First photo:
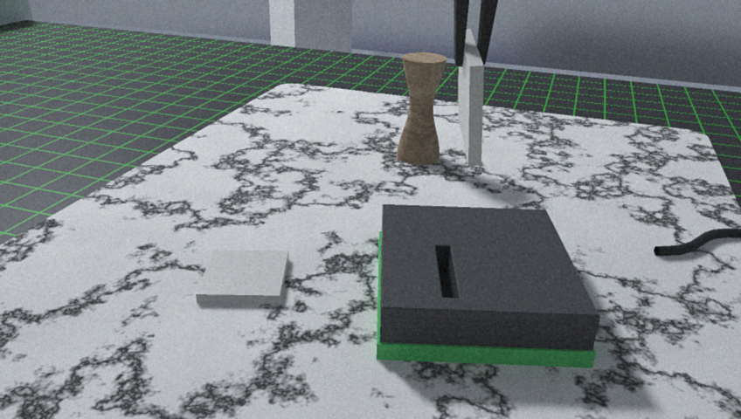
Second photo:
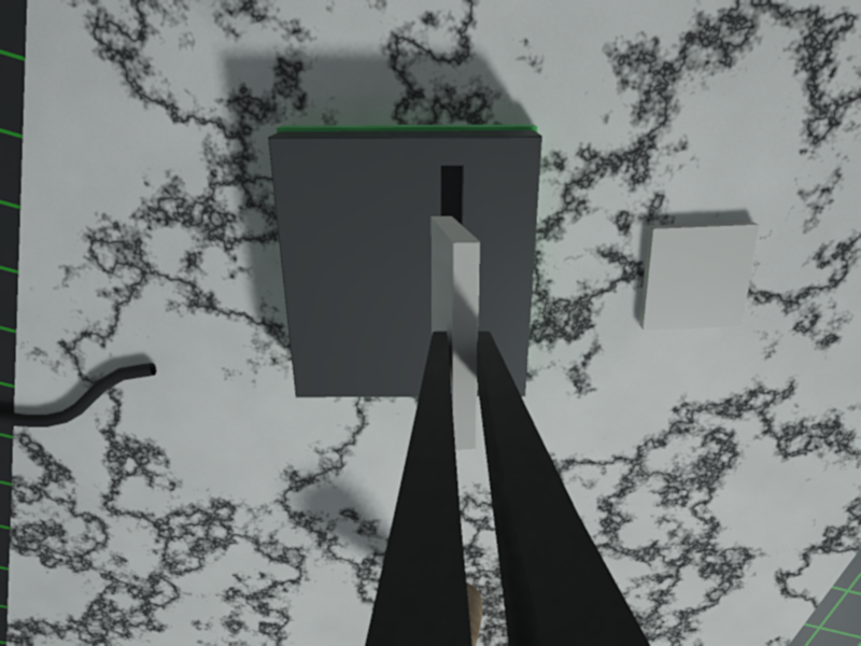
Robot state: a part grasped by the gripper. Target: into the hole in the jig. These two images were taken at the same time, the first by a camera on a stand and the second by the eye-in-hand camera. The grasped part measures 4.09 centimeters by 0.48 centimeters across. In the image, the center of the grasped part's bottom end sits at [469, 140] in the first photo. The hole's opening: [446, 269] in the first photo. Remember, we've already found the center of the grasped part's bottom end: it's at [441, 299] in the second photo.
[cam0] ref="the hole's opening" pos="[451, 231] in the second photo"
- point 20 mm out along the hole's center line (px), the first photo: [450, 229]
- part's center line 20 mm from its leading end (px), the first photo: [469, 94]
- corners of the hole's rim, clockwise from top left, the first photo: [435, 245], [450, 245], [459, 297], [442, 296]
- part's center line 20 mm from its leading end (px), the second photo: [451, 322]
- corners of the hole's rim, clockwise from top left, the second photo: [440, 165], [462, 165], [460, 291], [440, 291]
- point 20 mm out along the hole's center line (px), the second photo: [453, 248]
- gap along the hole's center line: 0.0598 m
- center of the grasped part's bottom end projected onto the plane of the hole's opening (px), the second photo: [438, 235]
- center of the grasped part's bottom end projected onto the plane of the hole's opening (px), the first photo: [456, 268]
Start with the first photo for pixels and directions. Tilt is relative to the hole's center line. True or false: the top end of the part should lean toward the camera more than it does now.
False
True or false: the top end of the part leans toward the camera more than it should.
True
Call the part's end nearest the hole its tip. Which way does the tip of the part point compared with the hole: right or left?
Right
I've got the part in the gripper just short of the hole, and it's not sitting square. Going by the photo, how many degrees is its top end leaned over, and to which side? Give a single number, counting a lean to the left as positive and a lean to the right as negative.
5°
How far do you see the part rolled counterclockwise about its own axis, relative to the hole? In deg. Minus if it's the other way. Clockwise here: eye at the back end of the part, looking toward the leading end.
0
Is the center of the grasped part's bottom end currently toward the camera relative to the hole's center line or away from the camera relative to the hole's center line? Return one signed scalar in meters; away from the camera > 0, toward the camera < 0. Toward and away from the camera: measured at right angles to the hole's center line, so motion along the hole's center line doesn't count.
0.0021
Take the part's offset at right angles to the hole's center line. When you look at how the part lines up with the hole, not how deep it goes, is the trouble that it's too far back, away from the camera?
Yes
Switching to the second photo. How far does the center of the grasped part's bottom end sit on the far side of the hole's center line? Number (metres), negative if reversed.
0.0012
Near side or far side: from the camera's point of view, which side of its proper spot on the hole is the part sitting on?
Far side
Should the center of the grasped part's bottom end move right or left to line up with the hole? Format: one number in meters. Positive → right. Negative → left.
0.0043
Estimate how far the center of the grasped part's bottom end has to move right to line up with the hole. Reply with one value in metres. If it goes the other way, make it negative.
0.0043
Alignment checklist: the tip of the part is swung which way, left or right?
left
